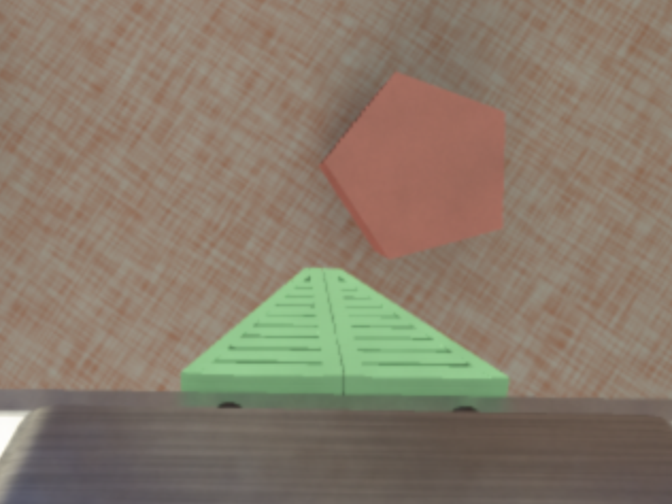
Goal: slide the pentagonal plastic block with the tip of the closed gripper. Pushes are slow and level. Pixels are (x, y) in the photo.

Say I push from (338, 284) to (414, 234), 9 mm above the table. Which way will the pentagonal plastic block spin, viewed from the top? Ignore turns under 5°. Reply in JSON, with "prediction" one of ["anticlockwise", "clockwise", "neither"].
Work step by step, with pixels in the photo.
In the photo, it goes mostly right.
The center of mass is at (413, 168). Projected to the push's height, it's at (409, 169).
The push's line passes below the center of mass.
Pushing right, below the center of mass, turns it counterclockwise.
Answer: {"prediction": "anticlockwise"}
